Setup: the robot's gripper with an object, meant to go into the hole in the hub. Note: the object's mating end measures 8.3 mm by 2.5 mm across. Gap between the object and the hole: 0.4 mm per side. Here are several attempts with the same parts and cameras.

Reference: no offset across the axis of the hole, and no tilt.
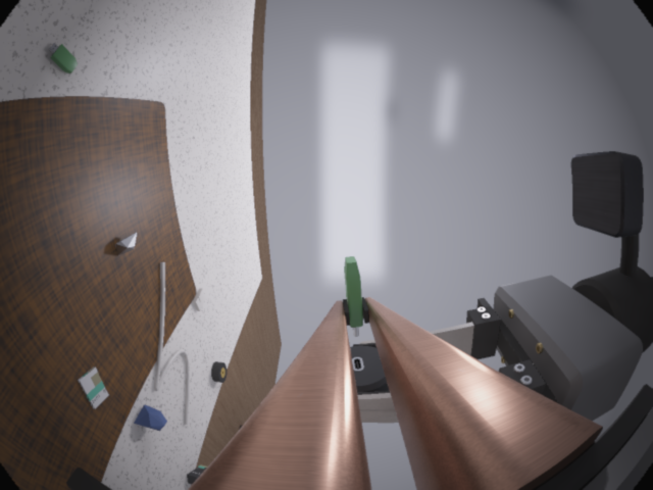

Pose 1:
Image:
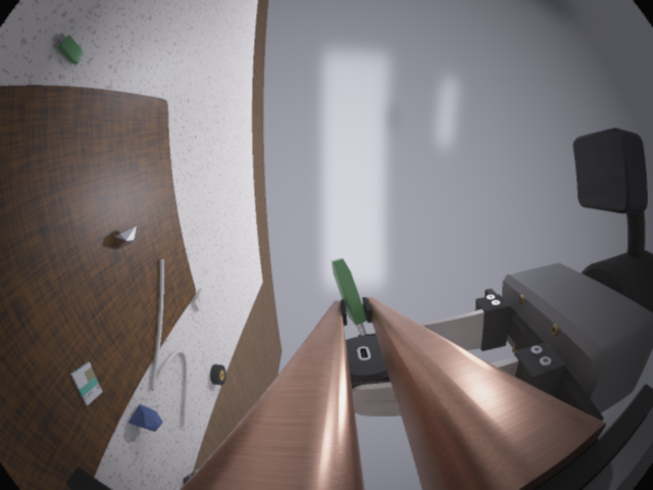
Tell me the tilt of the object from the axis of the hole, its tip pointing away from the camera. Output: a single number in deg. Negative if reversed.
-7
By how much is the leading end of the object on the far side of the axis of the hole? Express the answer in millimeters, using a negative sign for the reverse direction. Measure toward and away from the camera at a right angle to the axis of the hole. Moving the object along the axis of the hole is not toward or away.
1
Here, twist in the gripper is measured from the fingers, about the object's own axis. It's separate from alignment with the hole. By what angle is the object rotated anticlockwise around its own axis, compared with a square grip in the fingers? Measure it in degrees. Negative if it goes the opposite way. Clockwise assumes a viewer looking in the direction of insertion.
8
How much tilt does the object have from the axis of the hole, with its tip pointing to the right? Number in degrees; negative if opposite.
15
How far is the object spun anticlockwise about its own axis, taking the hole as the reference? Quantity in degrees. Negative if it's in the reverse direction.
9

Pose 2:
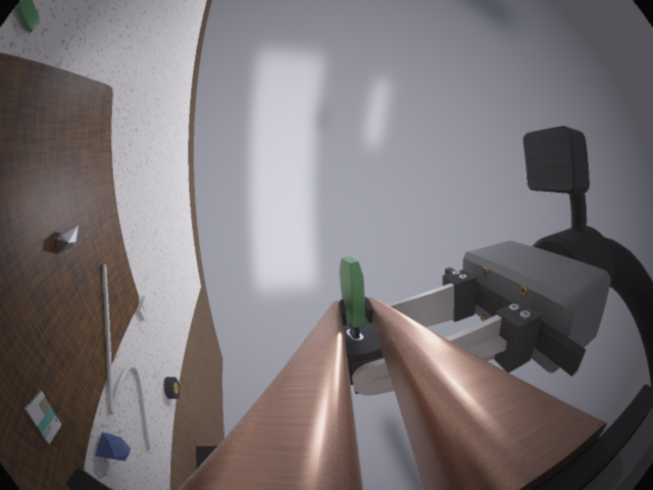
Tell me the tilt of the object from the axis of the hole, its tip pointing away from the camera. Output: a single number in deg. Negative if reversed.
0
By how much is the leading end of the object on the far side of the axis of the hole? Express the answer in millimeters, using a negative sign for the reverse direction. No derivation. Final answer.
0
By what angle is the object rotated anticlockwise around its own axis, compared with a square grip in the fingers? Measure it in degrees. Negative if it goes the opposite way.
17
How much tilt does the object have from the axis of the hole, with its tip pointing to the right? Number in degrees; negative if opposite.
0
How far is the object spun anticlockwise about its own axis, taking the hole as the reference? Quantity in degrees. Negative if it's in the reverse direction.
0

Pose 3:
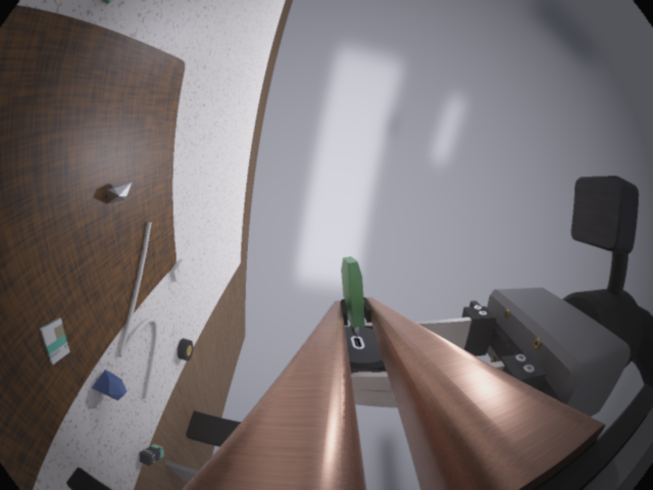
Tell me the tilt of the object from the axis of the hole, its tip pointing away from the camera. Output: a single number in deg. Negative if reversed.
2
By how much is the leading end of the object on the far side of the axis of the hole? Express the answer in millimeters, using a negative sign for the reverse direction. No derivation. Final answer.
0
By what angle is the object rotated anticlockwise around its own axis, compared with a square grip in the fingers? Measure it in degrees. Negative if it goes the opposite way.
10
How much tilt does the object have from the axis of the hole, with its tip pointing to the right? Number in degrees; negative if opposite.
10
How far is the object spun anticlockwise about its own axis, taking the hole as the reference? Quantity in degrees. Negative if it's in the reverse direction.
7

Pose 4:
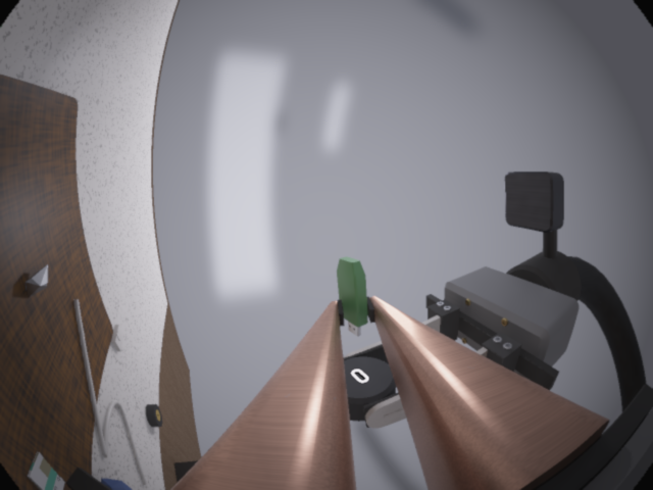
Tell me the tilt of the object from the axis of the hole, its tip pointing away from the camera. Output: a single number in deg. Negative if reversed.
0
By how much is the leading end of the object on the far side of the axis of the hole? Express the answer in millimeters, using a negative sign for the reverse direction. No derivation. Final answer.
1
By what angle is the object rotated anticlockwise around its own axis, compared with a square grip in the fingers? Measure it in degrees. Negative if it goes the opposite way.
29
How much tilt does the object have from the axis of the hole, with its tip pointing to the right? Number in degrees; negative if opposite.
0
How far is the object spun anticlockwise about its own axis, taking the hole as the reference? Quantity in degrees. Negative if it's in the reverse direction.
2
